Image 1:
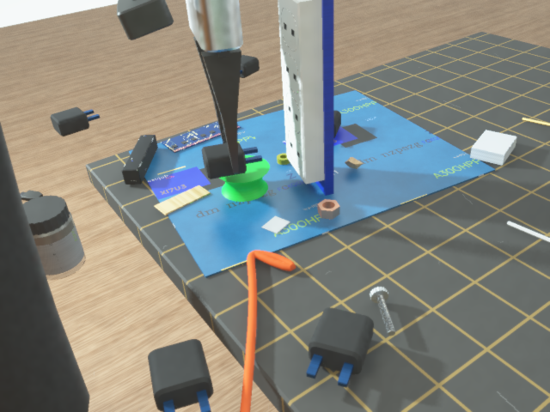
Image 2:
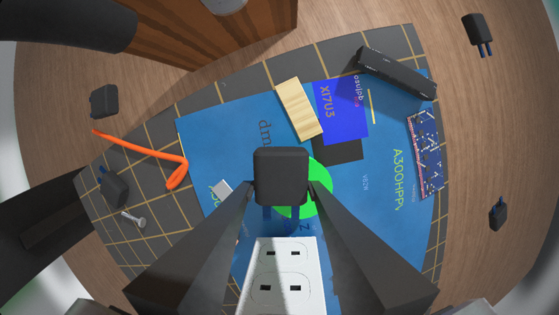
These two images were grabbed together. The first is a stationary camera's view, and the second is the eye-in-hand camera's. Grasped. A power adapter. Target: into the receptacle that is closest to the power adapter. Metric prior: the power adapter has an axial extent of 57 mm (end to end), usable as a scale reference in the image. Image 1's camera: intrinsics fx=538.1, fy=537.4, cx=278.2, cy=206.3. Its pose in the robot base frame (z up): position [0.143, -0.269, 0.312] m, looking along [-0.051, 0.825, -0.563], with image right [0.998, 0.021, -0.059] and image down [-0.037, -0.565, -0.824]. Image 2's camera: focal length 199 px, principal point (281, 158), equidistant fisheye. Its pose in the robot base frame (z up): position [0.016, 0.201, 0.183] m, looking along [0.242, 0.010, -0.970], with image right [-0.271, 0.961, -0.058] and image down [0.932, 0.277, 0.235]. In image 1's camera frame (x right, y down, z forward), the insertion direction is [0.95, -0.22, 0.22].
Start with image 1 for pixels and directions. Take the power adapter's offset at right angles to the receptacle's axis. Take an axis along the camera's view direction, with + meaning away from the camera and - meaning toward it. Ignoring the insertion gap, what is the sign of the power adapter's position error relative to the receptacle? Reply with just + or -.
-
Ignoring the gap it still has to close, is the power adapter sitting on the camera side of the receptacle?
Yes
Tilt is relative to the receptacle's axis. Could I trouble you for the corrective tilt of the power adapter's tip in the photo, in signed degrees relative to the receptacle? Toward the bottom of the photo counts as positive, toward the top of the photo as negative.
-2°
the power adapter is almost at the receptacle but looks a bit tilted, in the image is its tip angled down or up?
its tip is angled down.
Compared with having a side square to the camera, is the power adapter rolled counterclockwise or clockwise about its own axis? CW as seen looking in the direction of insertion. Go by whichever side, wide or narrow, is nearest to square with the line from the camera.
clockwise
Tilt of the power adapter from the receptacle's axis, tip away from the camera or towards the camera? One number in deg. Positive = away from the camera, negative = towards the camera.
-3
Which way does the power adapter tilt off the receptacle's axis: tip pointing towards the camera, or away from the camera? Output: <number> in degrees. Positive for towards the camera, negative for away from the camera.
3
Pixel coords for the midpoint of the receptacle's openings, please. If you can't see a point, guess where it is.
(294, 149)
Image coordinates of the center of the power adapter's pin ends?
(259, 153)
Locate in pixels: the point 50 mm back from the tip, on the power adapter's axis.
(211, 162)
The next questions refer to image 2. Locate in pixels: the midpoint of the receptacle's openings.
(283, 253)
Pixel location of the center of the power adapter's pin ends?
(281, 220)
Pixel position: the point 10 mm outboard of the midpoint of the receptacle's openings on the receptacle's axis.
(282, 244)
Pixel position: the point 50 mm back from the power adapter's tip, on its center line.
(281, 158)
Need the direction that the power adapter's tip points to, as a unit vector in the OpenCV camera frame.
[0.00, 0.97, 0.24]
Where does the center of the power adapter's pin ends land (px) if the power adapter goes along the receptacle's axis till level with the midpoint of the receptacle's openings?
(283, 255)
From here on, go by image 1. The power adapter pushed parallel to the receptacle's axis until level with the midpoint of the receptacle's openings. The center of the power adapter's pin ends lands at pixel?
(294, 146)
